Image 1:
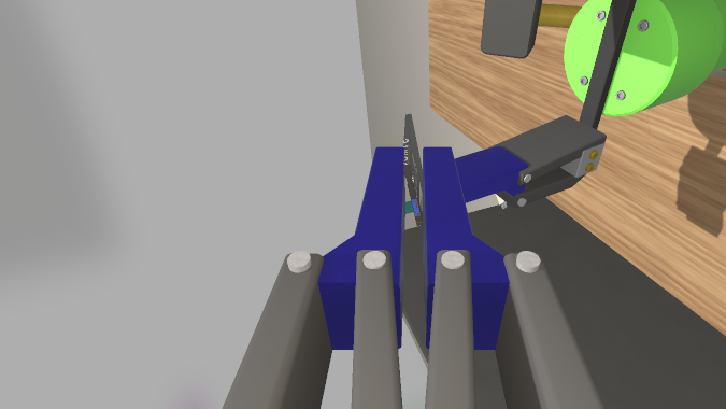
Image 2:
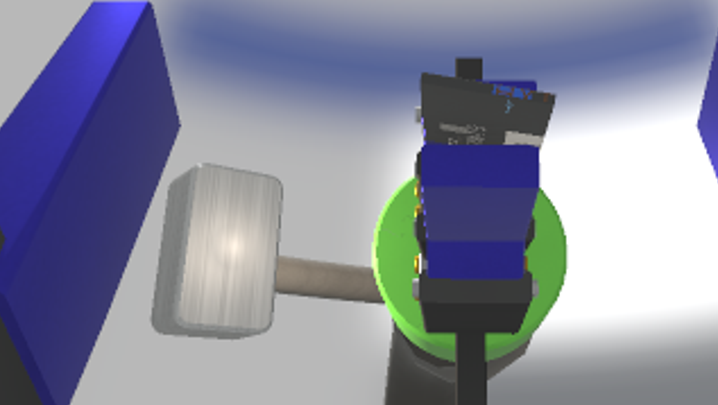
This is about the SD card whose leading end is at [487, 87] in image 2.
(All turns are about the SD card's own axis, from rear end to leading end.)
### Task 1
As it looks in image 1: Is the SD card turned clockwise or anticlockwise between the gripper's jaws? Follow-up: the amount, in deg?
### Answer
Anticlockwise, 10°
